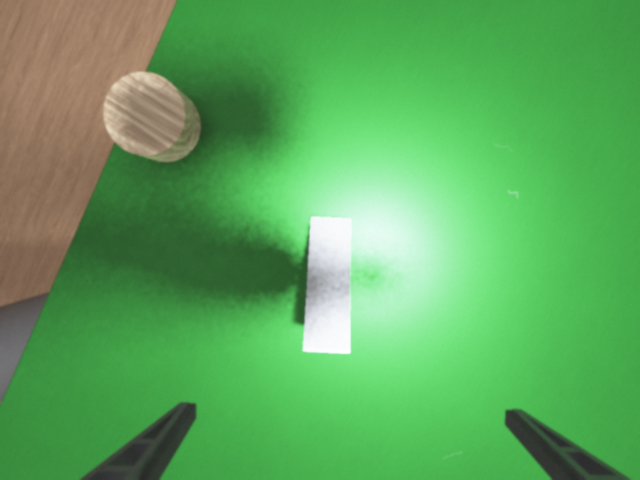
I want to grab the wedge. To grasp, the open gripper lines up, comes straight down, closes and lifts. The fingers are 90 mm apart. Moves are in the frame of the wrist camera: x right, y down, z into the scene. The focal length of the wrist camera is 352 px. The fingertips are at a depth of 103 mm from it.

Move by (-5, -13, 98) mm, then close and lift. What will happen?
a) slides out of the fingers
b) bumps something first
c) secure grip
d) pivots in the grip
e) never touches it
e

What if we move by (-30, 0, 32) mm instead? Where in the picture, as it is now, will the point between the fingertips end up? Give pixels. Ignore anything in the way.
(264, 372)

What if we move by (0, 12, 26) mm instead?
(344, 411)

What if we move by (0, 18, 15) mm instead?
(346, 445)

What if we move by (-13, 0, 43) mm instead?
(311, 362)

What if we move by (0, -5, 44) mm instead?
(341, 350)

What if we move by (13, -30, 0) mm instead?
(394, 311)

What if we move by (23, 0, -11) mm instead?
(440, 433)
